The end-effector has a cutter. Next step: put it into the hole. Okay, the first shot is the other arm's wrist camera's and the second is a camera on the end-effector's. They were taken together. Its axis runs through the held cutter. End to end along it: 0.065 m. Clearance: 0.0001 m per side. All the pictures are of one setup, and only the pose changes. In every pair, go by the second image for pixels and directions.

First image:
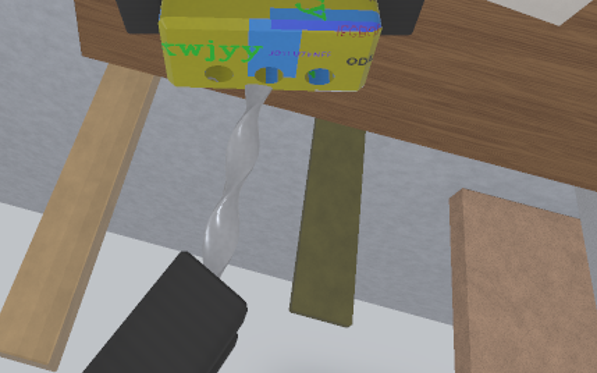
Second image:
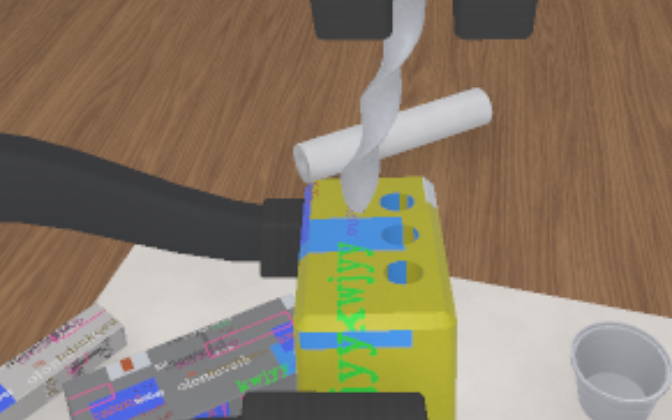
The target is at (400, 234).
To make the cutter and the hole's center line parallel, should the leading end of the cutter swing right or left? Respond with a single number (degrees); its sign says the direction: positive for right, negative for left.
14
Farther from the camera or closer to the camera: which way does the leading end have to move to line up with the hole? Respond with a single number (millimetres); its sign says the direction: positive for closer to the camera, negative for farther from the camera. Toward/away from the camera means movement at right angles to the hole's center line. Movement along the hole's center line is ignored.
-2

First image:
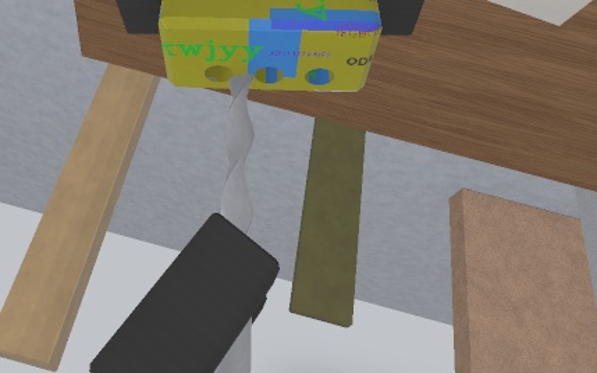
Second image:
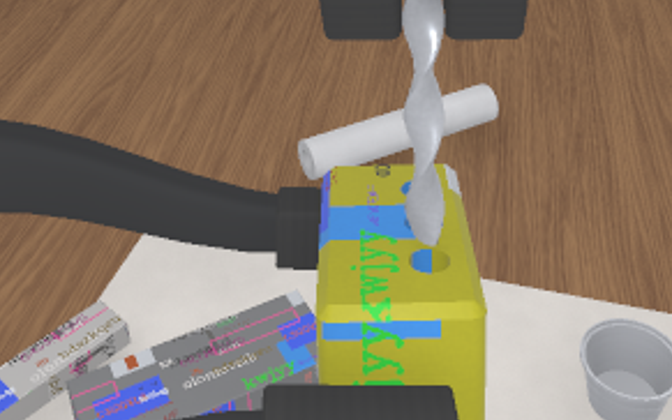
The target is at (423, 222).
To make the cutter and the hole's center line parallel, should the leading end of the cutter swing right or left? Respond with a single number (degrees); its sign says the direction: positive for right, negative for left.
0
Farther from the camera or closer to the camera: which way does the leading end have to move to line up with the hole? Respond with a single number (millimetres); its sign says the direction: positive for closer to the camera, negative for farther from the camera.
-5

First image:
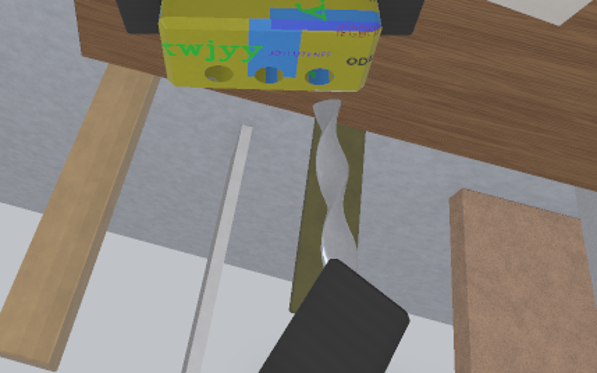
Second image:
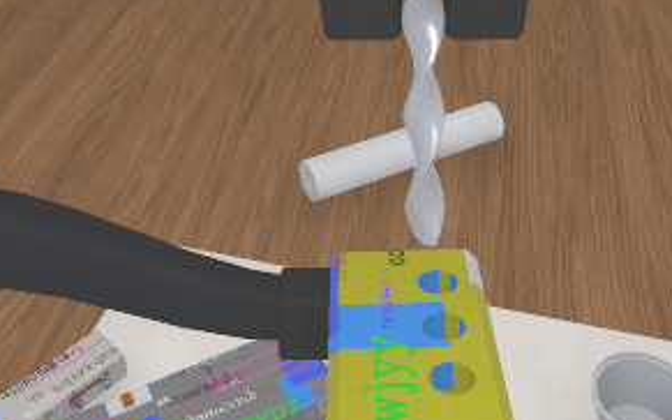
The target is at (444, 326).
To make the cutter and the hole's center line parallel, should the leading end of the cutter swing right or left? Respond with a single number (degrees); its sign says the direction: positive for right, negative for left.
0
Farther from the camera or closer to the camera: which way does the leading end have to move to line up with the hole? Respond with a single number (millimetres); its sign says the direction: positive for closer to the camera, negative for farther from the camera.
10

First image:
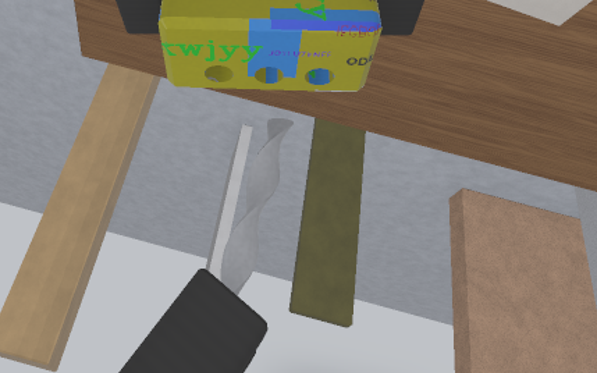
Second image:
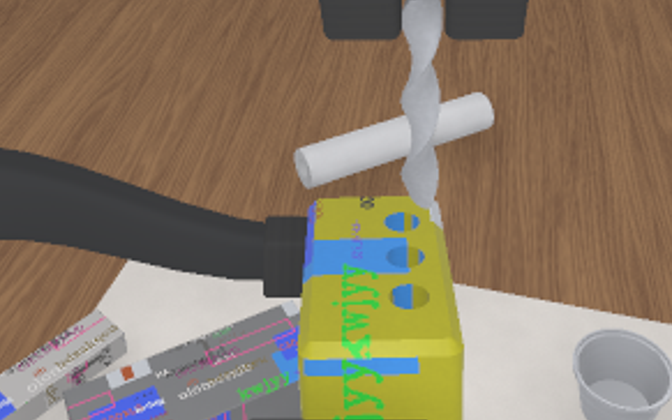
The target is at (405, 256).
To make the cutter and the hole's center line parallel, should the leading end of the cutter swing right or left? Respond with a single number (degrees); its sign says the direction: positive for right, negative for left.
1
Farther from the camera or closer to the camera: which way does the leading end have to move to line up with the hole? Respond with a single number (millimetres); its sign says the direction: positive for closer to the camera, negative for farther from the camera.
2

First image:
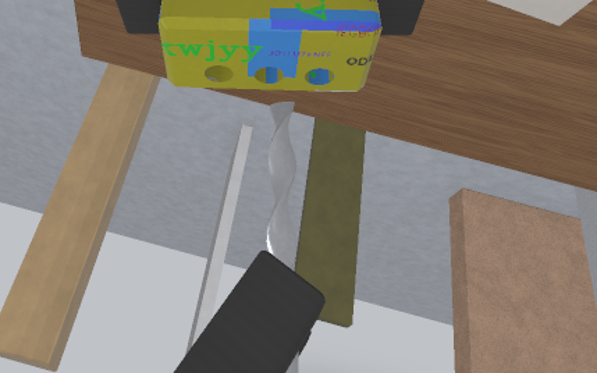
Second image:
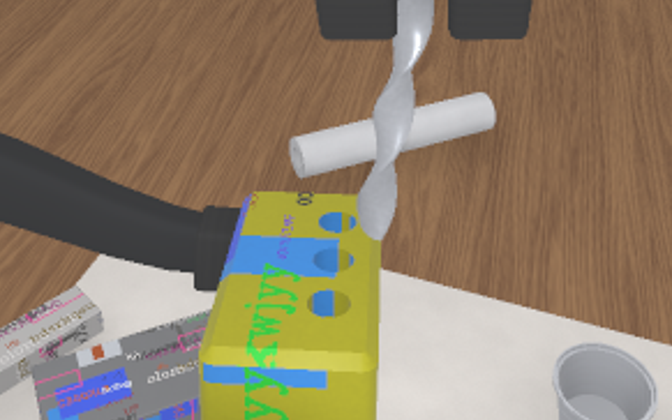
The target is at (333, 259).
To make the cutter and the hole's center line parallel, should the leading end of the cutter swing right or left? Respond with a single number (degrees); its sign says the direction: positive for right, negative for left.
8
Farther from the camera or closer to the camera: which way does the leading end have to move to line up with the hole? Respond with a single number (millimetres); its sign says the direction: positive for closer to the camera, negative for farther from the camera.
3
